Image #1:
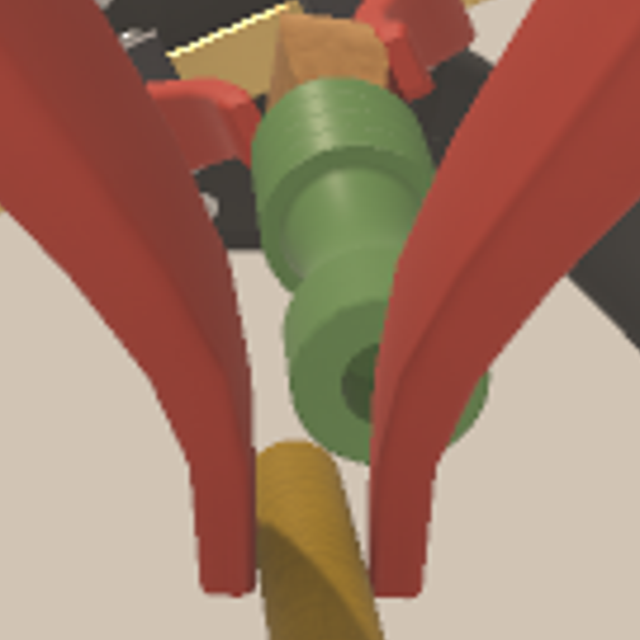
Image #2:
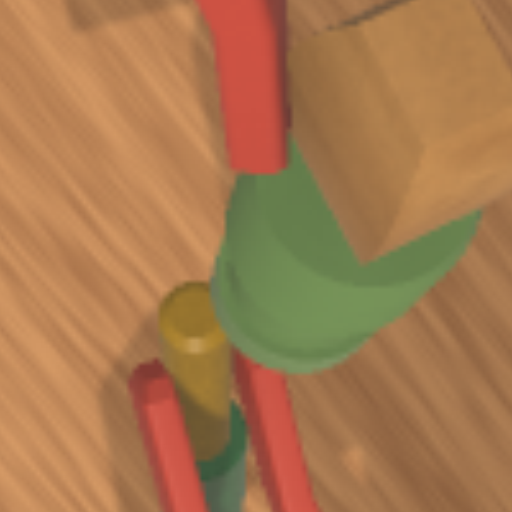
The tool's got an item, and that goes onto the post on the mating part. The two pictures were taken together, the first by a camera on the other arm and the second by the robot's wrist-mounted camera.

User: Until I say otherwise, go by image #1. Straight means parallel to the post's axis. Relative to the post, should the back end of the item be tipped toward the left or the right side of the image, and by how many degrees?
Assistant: Toward the left side, 3.2 degrees

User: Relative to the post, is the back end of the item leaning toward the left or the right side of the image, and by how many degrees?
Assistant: Toward the right side, 3.2 degrees

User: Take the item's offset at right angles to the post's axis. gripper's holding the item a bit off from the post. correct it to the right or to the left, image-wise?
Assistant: to the left

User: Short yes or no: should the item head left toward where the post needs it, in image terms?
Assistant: Yes

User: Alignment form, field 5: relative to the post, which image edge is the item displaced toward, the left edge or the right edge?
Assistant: Right edge

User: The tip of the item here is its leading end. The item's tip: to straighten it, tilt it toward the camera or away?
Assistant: Toward, by 8.6°.

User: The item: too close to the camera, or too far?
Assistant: Too close

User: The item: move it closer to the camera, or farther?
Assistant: Farther
